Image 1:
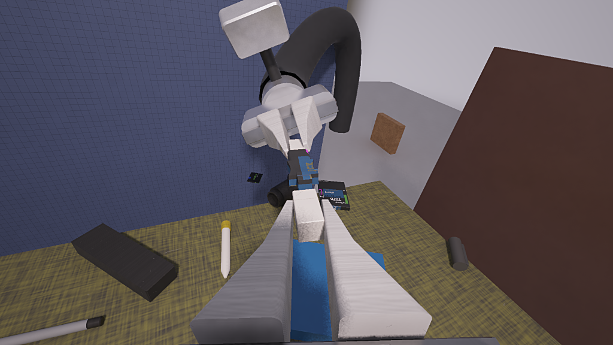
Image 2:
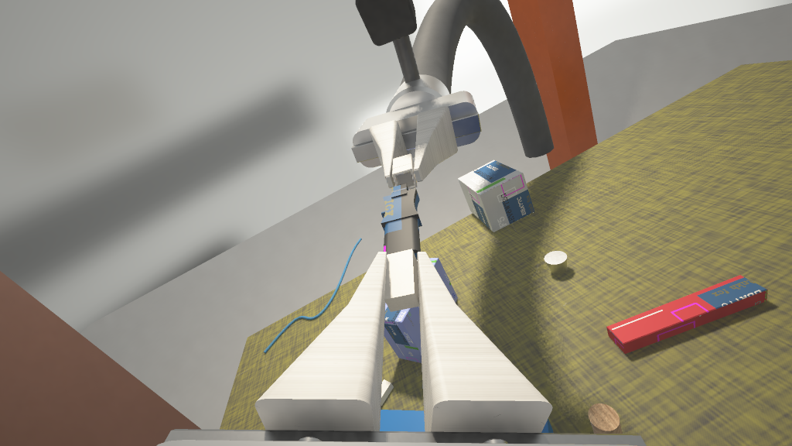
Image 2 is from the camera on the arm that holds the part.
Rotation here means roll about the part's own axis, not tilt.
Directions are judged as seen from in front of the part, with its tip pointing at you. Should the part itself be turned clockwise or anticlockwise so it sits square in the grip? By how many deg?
17.1 degrees anticlockwise
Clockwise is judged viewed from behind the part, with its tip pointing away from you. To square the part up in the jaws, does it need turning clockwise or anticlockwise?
Clockwise
